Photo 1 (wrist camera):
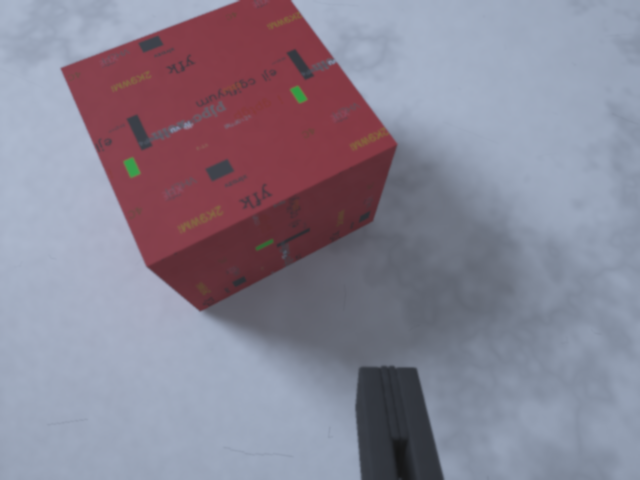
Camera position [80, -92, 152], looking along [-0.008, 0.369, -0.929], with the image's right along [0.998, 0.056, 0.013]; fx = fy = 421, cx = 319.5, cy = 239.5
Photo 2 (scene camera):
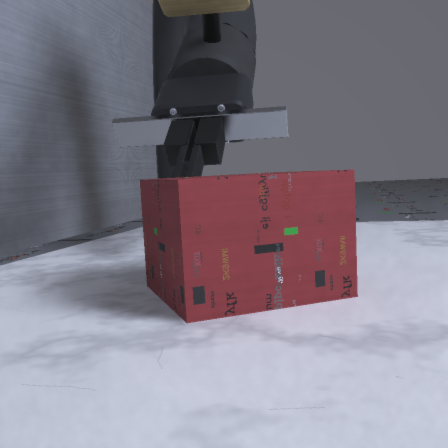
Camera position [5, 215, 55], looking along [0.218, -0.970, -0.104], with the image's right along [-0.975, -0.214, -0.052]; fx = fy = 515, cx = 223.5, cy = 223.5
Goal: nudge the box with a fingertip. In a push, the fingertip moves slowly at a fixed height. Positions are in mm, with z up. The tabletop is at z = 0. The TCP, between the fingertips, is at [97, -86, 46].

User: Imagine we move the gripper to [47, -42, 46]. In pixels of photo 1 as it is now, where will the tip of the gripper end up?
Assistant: [208, 209]

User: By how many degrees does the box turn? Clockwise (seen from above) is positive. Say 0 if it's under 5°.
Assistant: 15
